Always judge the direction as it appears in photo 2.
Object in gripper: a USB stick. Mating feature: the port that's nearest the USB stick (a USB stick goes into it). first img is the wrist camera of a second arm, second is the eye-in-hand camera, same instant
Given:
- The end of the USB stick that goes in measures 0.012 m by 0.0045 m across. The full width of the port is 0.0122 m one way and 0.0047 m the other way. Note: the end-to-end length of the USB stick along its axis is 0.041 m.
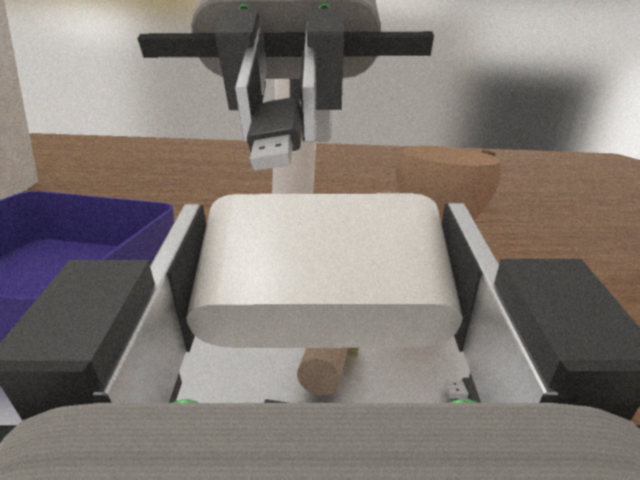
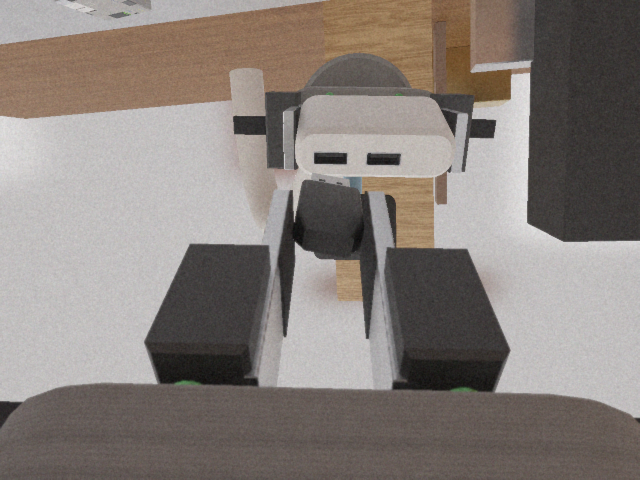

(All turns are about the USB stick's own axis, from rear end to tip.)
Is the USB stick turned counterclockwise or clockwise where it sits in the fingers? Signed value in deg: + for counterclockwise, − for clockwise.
-10
